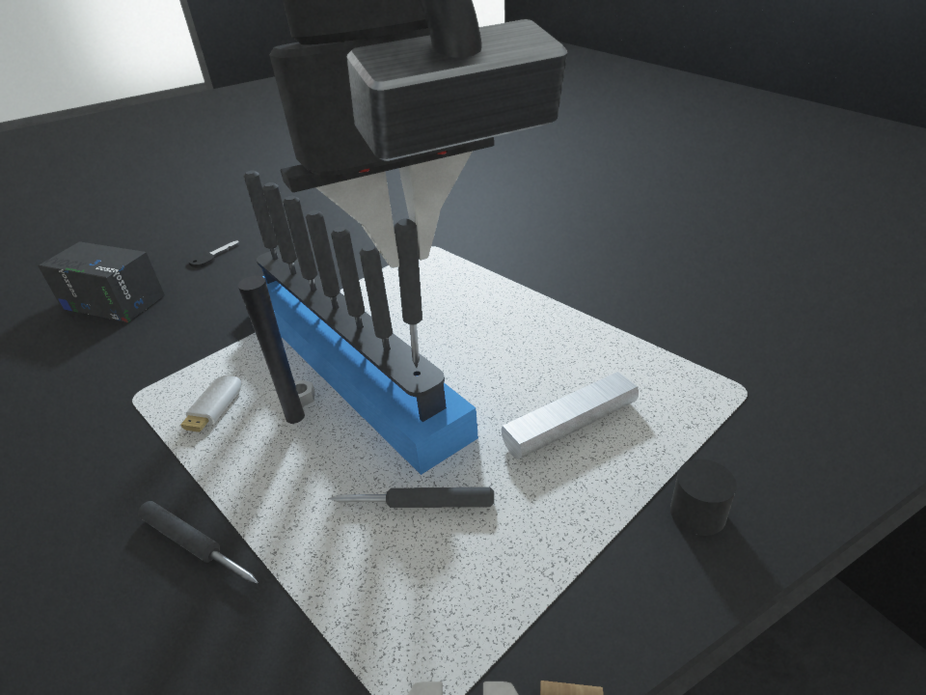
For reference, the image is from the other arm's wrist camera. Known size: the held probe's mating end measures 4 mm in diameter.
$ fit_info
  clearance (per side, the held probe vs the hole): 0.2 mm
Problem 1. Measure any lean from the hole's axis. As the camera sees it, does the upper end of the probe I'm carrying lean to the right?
Yes
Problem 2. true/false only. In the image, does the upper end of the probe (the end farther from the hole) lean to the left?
false
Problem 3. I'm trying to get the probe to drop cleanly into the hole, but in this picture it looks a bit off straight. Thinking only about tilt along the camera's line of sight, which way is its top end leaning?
Toward the camera
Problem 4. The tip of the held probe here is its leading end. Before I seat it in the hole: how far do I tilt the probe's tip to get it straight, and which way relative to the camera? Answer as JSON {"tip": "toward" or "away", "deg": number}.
{"tip": "toward", "deg": 3}
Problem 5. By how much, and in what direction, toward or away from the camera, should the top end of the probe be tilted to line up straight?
3° away from the camera
